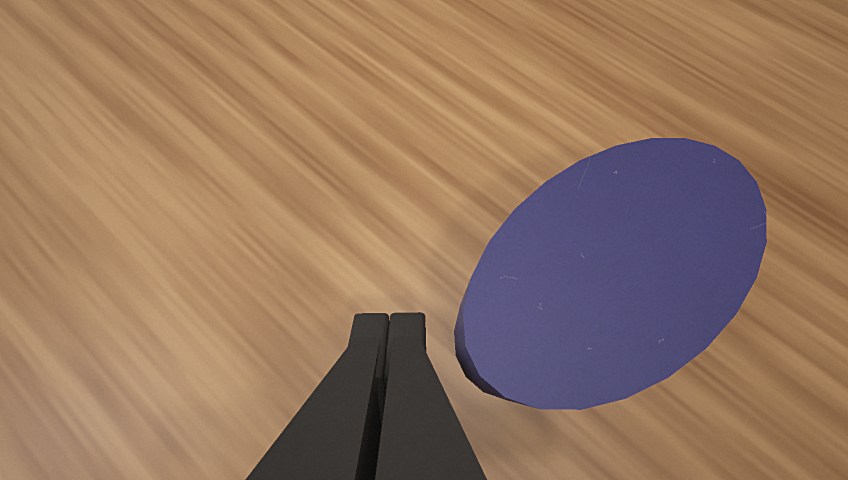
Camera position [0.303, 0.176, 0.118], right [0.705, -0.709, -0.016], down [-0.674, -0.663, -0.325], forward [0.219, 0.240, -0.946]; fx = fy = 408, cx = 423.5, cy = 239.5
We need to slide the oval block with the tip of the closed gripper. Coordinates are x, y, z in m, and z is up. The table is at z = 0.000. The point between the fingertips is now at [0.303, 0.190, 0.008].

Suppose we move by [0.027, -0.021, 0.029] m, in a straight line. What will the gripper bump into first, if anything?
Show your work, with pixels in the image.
Path of the gripper's tip: [392, 341] to [552, 306]
Height above the table: 0.008 m to 0.036 m
After 0.009 m, a finger hits the oval block at [464, 347].
Answer: The oval block

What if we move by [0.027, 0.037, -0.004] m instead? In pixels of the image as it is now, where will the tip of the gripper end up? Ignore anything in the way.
[372, 190]

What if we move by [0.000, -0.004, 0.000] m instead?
[403, 353]
